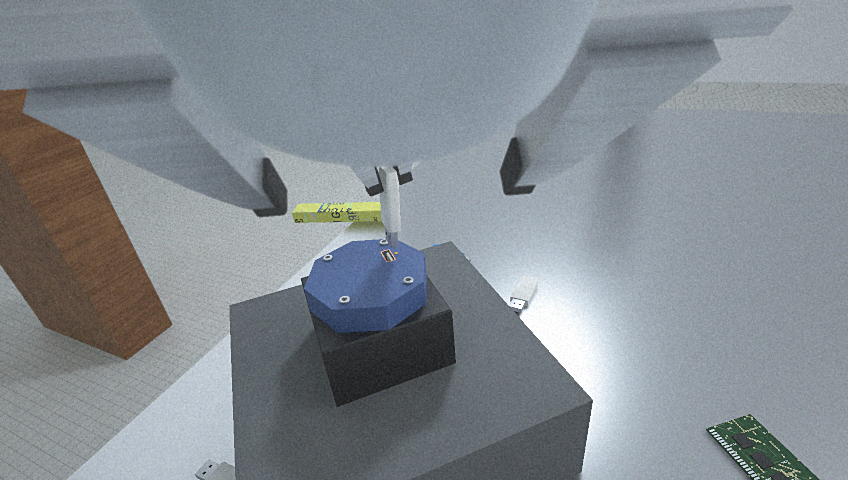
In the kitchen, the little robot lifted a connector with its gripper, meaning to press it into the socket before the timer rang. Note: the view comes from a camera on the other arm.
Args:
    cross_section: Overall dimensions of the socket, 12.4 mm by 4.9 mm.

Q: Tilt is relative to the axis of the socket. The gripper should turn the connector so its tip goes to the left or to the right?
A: So the tip goes to the right.
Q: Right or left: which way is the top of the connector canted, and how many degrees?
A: Right, 5 degrees
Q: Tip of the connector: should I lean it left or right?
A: Right.
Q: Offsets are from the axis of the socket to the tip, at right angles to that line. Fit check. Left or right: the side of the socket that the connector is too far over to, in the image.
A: Right
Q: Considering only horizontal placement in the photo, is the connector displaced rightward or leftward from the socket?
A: It's displaced rightward.
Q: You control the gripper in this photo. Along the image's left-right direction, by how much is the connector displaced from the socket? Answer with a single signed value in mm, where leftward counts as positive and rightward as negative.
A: -3.5 mm
